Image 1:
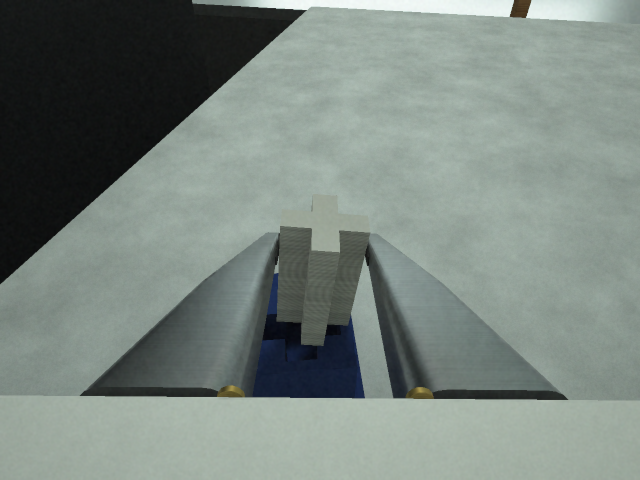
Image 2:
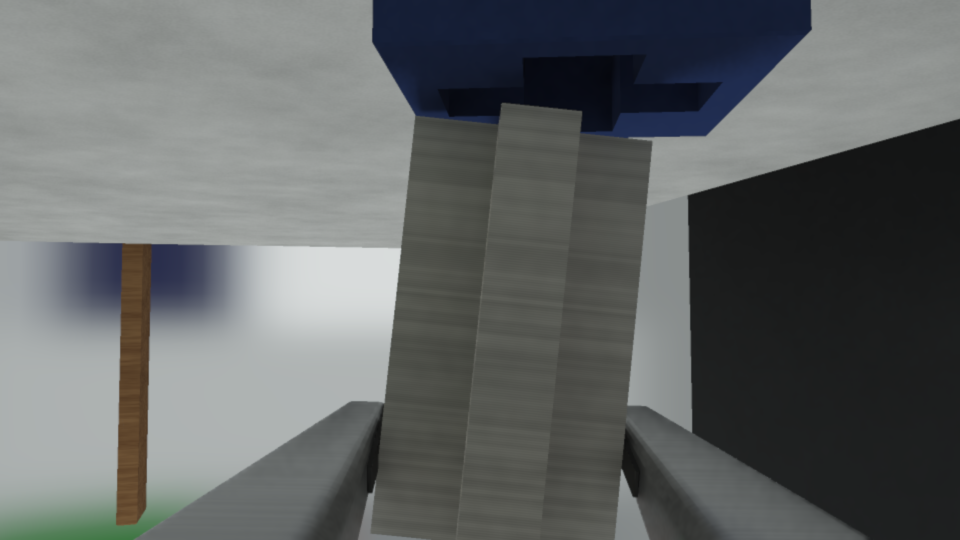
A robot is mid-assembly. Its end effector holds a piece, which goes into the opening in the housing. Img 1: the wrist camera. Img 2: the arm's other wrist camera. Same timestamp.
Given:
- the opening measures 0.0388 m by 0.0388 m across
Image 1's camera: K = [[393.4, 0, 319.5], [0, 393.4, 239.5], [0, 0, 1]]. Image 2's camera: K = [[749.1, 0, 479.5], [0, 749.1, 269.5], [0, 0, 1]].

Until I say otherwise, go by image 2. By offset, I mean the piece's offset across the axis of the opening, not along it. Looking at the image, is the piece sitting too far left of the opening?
Yes
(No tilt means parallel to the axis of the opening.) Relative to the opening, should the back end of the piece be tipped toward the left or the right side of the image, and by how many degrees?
Toward the right side, 6 degrees
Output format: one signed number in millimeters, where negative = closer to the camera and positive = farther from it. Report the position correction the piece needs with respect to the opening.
-2
